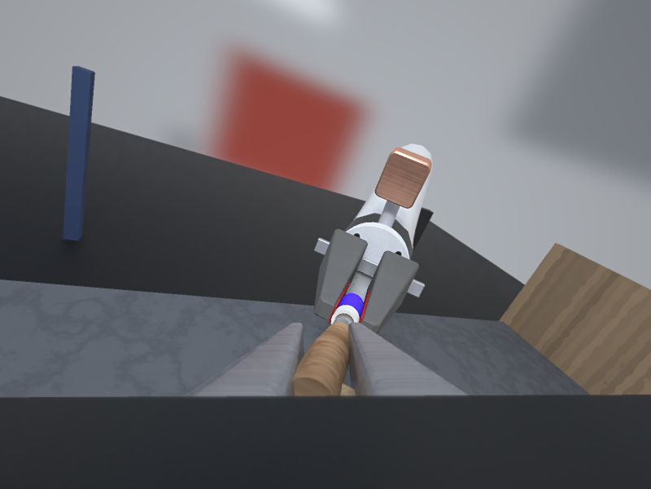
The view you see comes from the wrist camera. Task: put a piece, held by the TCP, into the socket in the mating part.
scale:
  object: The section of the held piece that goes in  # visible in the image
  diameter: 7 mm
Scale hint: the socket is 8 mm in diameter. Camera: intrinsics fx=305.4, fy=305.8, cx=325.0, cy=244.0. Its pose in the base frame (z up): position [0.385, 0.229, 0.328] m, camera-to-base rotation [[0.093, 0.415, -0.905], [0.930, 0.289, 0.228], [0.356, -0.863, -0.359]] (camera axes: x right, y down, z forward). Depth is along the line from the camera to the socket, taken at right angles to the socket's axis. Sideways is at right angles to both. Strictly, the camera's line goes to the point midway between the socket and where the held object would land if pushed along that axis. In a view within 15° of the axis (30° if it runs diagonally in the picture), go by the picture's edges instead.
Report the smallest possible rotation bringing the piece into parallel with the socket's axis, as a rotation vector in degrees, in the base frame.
[1, 3, 0]

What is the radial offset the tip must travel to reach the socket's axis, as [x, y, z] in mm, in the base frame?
[0.6, 0.3, -3.2]

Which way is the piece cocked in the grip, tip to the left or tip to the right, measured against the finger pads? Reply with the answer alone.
right

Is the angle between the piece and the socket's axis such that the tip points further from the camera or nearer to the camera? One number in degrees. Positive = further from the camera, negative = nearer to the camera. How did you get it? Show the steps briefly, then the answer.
If it were straight, the piece would be seen about 25° from end-on
It's seen about 22° from end-on
Its tail end leans 25 - 22 = 3° nearer to the camera, so its tip points further from the camera
Final answer: 3

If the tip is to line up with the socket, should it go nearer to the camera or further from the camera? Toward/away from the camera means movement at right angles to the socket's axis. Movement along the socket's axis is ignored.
further

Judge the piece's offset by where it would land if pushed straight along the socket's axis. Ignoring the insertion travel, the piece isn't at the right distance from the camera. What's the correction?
Move it farther from the camera.

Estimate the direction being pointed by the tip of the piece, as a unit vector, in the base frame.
[-0.90, 0.39, -0.20]
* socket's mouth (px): (344, 322)
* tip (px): (341, 326)
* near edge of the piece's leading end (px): (345, 318)
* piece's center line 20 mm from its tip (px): (331, 349)
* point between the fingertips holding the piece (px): (325, 342)
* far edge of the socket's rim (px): (340, 331)
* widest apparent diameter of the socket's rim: 20 px
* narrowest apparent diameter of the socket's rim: 18 px
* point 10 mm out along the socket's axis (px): (339, 333)
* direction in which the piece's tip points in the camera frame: [0.20, -0.09, 0.97]
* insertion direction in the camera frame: [0.22, -0.14, 0.96]

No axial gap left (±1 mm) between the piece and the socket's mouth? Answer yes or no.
no
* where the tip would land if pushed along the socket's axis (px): (346, 315)
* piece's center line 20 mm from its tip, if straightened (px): (330, 353)
